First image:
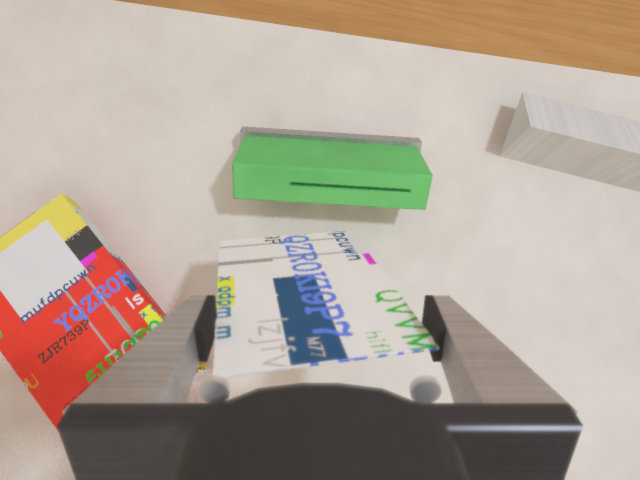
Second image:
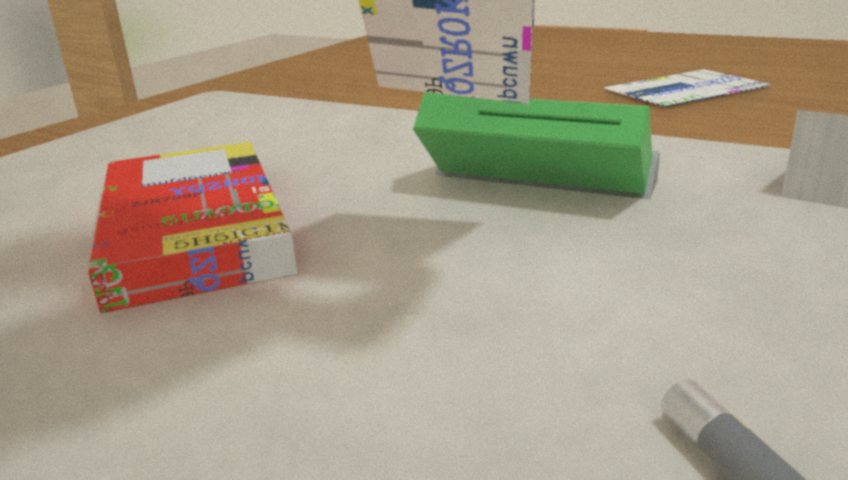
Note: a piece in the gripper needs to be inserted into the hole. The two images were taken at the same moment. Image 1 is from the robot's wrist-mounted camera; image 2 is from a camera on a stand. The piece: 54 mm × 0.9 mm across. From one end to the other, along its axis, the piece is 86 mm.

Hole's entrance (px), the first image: (350, 187)
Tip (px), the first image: (287, 236)
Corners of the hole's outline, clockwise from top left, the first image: (292, 183), (408, 190), (407, 192), (292, 185)
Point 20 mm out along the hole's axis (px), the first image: (353, 207)
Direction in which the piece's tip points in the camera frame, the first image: [-0.18, -0.35, 0.92]
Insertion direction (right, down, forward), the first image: [0.00, -0.51, 0.86]
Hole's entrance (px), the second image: (546, 117)
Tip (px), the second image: (452, 94)
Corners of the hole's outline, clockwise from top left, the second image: (480, 111), (617, 121), (616, 124), (480, 114)
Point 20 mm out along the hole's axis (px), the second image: (536, 88)
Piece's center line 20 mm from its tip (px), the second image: (448, 53)
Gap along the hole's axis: 29.3 mm
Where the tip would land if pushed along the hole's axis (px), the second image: (473, 135)
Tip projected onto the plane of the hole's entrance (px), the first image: (291, 204)
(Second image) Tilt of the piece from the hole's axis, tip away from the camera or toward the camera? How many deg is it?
3 deg toward
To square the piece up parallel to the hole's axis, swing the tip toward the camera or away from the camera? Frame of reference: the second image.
Away
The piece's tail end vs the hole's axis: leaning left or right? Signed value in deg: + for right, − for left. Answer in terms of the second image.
14
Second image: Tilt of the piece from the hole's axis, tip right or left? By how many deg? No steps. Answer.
14 deg left
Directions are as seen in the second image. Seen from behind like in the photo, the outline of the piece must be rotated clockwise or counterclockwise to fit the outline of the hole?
clockwise
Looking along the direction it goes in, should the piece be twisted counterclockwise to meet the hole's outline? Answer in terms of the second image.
No.
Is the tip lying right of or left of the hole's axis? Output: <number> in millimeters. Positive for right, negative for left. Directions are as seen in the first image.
-27.2
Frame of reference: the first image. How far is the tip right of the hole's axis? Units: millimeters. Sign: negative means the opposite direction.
-27.2
